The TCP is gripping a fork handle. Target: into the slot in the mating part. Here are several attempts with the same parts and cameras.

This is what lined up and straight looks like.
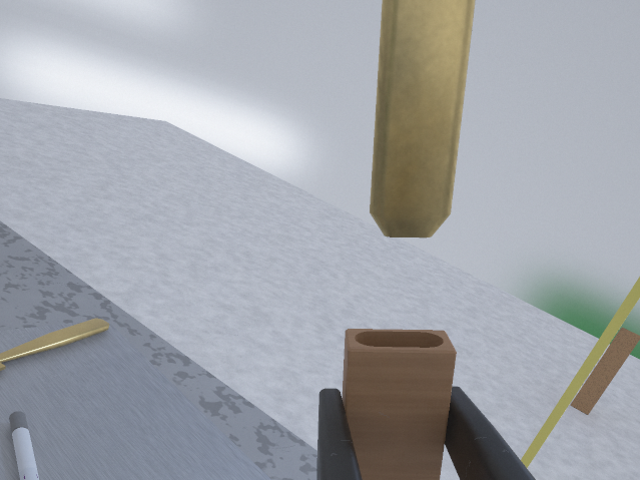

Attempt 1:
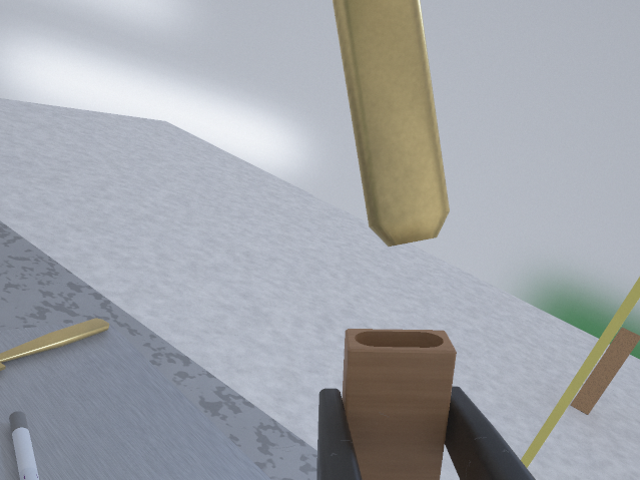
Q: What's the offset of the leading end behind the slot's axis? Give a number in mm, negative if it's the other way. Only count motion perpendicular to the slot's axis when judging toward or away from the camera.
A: -1
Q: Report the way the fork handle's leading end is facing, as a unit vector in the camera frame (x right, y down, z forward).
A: [0.18, 0.97, 0.15]
